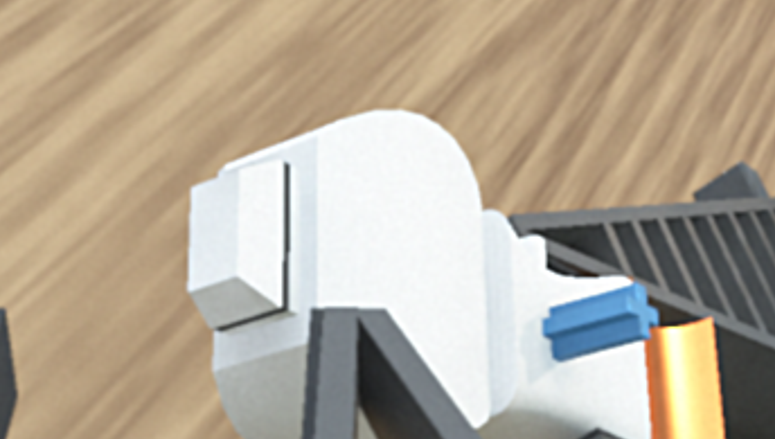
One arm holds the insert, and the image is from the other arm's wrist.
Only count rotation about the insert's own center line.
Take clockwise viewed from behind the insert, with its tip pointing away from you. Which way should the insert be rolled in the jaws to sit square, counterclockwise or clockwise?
Clockwise

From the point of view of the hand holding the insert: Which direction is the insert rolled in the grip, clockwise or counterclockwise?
Counterclockwise
